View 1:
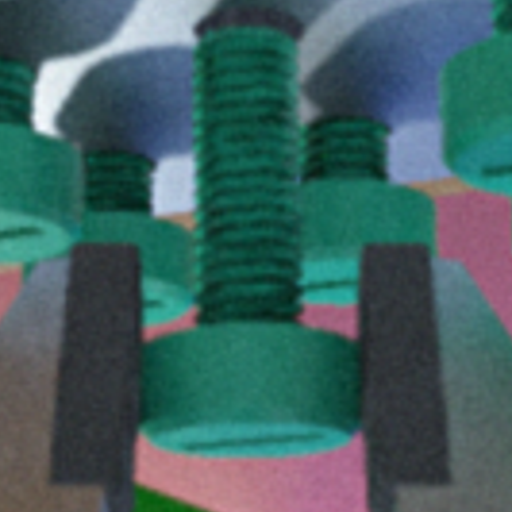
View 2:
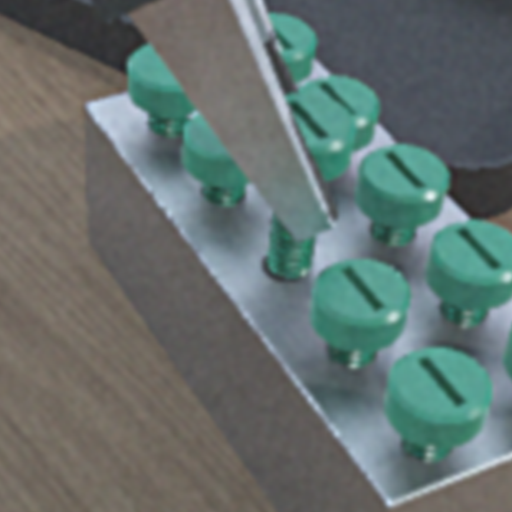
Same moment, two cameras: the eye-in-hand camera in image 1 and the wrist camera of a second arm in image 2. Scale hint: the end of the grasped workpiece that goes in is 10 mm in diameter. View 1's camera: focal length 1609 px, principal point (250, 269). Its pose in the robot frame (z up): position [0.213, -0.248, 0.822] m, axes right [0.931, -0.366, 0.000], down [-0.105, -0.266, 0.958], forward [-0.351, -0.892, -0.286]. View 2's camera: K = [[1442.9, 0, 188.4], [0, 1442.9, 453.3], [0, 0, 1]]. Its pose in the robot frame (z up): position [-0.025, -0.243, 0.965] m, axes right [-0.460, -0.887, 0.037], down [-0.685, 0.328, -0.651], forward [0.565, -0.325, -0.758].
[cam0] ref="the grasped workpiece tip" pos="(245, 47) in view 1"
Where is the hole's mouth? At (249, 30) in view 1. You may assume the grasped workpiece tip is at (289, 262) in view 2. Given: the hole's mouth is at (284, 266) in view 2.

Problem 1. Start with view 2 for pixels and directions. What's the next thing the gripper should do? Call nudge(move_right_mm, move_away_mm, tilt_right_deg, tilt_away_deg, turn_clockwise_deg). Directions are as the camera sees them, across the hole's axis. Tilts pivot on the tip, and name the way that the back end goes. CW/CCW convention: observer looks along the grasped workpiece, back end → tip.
nudge(-1.0, 0.1, 0, -1, 0)

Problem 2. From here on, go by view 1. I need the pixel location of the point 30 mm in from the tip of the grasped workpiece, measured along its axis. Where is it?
(250, 370)

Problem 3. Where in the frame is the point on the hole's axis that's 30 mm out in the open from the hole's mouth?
(249, 353)

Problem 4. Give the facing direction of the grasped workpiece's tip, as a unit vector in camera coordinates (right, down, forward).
[-0.01, -0.96, 0.28]

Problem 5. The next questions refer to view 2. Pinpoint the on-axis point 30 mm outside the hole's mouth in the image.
(298, 151)

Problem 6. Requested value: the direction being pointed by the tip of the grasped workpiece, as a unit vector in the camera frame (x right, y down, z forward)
[-0.04, 0.66, 0.75]

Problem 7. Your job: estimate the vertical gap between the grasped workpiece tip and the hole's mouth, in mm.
1.2 mm

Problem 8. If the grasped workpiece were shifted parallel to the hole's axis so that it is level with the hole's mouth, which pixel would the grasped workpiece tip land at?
(289, 267)

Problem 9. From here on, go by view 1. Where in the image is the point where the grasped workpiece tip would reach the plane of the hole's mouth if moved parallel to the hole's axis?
(245, 35)
